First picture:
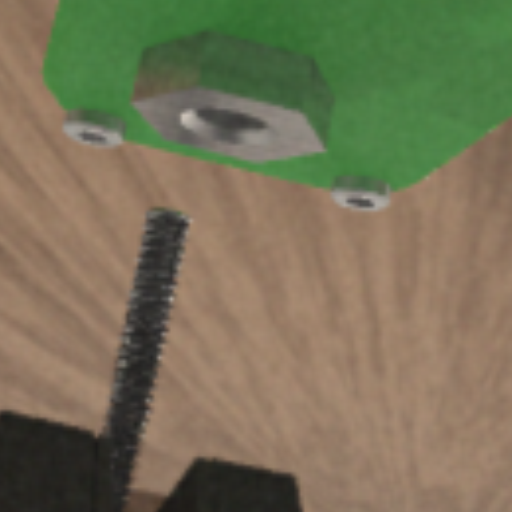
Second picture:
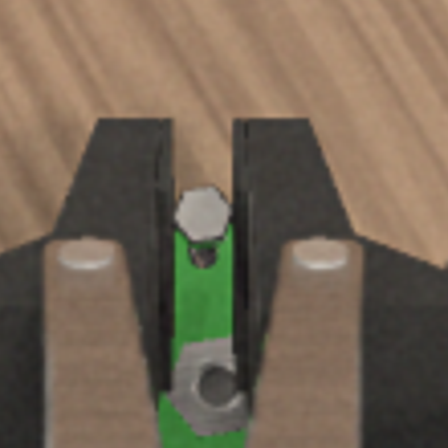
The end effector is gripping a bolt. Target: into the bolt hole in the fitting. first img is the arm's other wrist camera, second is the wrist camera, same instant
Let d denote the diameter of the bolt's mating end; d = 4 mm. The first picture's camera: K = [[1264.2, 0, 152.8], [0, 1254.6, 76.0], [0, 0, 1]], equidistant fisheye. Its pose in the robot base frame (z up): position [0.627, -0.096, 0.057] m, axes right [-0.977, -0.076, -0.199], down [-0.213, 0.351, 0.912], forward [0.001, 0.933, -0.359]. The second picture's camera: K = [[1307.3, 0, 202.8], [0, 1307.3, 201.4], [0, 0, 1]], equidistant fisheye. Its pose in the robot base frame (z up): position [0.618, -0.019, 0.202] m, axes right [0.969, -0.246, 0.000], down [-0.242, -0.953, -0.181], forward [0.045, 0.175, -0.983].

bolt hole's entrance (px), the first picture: (229, 127)
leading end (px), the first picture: (169, 214)
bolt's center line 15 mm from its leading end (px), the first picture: (132, 388)
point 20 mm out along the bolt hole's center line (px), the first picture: (174, 403)
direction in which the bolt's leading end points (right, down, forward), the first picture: [0.20, -0.91, 0.36]
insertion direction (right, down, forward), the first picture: [0.20, -0.91, 0.36]
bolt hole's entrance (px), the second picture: (218, 386)
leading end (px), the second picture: (203, 255)
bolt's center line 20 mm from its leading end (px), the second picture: (203, 231)
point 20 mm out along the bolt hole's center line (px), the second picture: (220, 379)
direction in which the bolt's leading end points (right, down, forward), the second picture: [0.00, 0.18, 0.98]
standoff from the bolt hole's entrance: 2.5 mm
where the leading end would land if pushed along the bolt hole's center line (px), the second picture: (203, 257)
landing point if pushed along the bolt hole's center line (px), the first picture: (175, 185)

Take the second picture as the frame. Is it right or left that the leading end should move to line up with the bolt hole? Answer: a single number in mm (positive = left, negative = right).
-2.0

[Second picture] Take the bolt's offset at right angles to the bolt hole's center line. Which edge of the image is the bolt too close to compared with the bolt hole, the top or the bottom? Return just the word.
top

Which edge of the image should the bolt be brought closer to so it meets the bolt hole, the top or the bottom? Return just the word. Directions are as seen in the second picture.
bottom
